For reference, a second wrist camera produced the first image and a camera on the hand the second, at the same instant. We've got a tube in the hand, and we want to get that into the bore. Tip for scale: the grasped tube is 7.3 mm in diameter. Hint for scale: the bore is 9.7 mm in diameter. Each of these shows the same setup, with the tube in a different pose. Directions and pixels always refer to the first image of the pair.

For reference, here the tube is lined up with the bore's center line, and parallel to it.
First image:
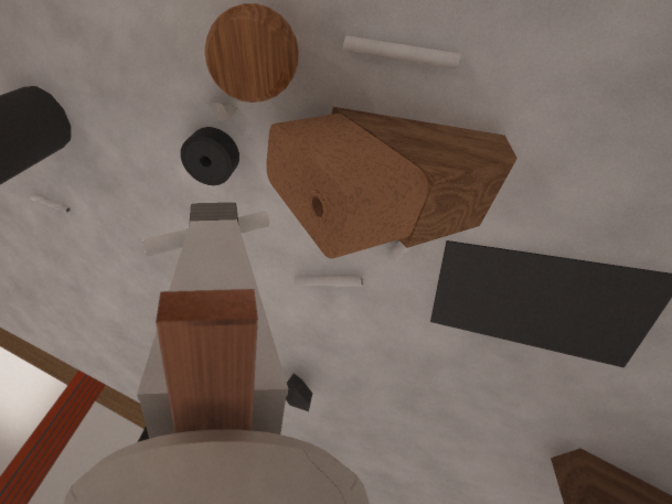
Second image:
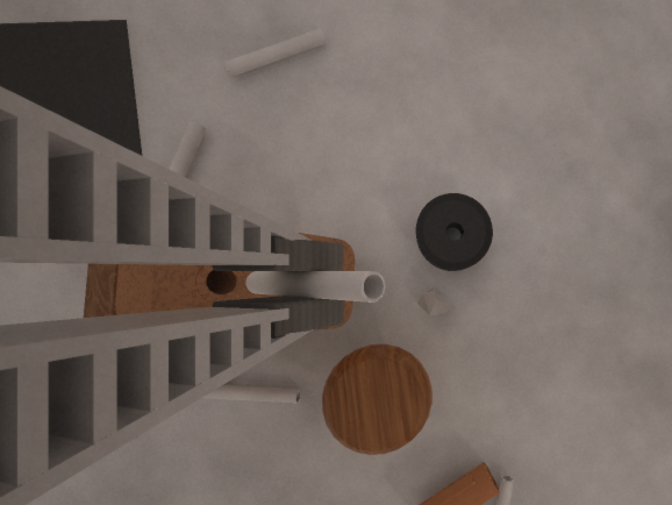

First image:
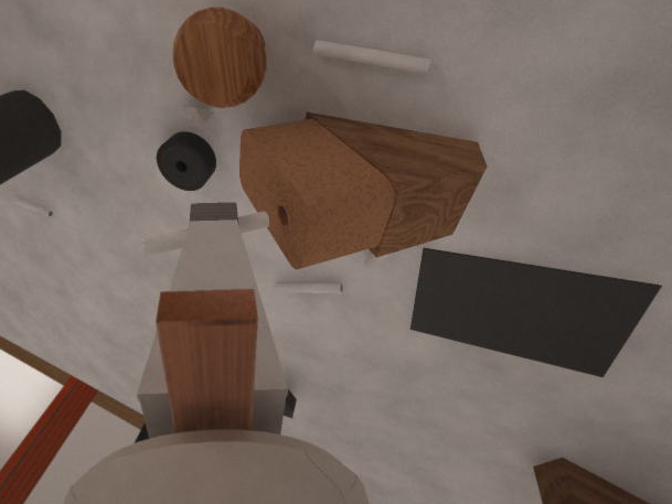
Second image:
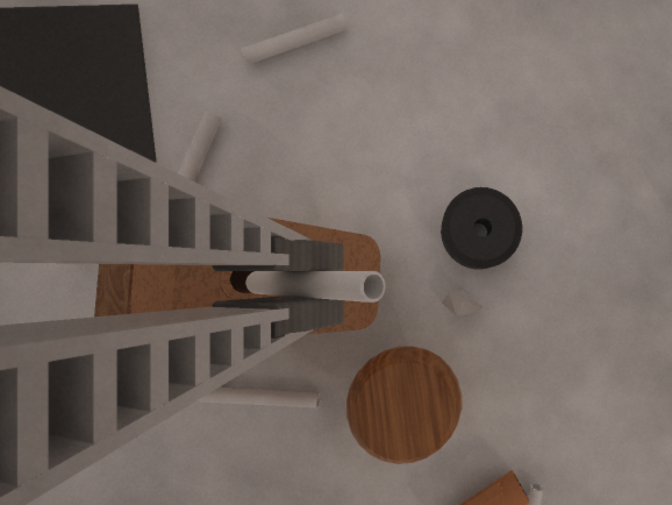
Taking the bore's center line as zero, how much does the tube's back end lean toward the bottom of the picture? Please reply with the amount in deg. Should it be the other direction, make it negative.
0
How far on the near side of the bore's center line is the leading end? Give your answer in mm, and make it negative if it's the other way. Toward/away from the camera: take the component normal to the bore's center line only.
+1

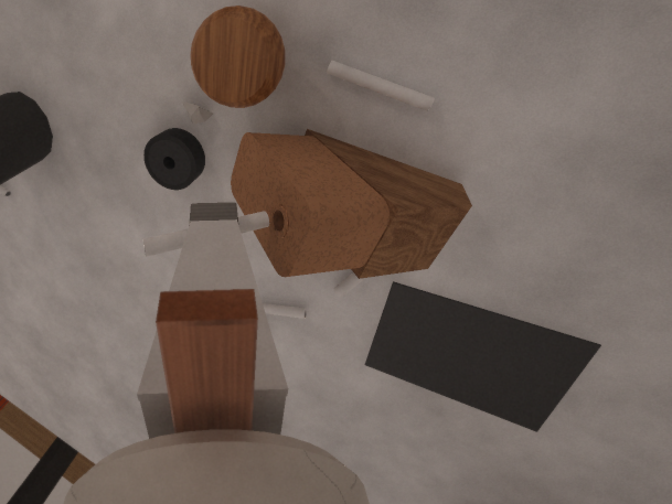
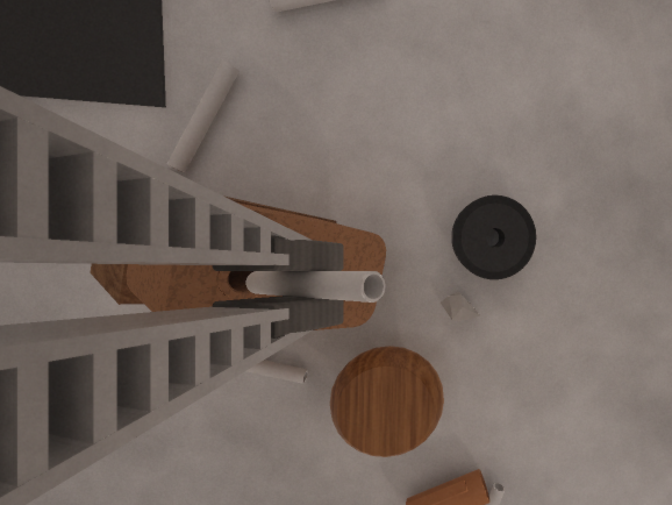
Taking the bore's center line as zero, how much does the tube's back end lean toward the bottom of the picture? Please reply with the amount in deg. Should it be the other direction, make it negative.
+10
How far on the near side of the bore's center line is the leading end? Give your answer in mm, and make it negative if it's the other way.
-1

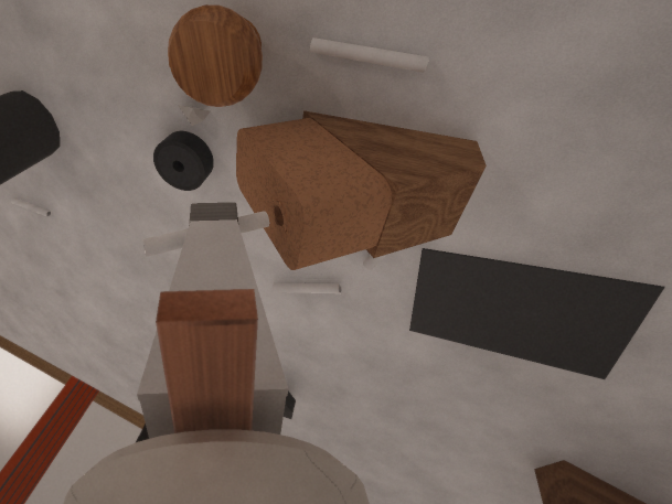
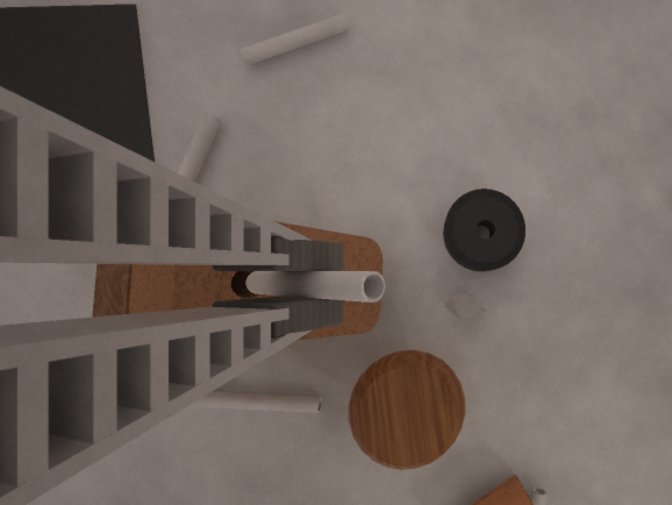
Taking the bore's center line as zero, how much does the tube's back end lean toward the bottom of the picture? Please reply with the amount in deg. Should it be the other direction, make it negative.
0
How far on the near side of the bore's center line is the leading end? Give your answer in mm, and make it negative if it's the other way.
-1
